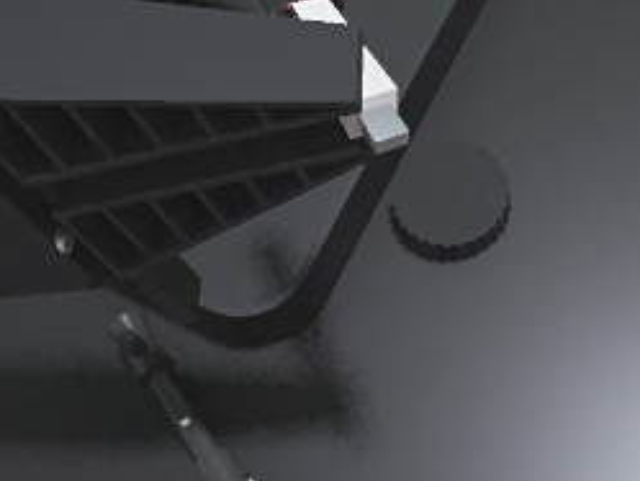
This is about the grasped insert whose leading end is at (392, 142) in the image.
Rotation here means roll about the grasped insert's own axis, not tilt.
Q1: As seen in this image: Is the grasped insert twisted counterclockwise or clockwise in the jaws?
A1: clockwise
